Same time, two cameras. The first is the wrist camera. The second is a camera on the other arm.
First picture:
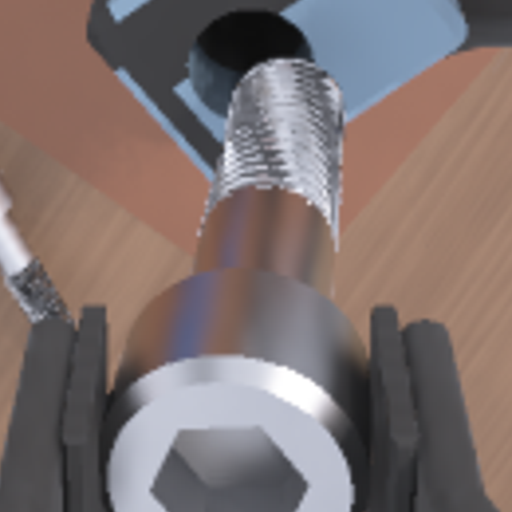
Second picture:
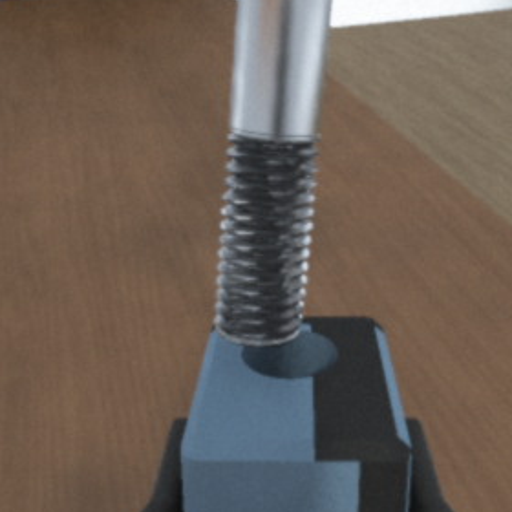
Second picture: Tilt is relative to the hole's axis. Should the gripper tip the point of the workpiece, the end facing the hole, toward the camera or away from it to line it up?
Away from it
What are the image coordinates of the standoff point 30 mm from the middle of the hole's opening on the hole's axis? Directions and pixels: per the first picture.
(255, 219)
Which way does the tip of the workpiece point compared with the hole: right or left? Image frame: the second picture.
Left
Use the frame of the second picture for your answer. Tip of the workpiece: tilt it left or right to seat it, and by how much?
Right by 5°
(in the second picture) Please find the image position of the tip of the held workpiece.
(257, 329)
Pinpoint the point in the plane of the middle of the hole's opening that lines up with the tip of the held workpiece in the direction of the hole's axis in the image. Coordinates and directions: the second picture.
(257, 358)
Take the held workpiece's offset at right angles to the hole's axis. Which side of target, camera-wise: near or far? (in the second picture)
Near.
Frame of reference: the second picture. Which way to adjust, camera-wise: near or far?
Far.
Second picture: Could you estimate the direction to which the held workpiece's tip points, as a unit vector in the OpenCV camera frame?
[-0.09, 0.97, 0.23]
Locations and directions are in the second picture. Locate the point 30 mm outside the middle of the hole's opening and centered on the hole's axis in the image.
(289, 142)
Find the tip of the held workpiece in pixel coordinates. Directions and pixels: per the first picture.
(289, 107)
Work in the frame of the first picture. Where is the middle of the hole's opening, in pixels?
(251, 67)
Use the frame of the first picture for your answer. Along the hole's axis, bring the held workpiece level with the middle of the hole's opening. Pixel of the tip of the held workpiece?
(287, 88)
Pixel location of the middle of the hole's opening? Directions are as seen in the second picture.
(289, 352)
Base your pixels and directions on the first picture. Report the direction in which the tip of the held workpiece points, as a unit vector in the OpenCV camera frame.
[0.10, -0.30, 0.95]
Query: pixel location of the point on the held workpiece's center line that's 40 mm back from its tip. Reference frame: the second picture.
(283, 27)
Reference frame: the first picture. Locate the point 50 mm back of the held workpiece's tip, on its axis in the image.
(241, 411)
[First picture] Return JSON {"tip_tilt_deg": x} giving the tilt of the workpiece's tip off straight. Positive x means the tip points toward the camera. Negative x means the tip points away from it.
{"tip_tilt_deg": -2}
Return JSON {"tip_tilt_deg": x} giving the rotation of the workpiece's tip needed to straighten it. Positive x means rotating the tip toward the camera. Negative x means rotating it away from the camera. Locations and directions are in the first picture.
{"tip_tilt_deg": 2}
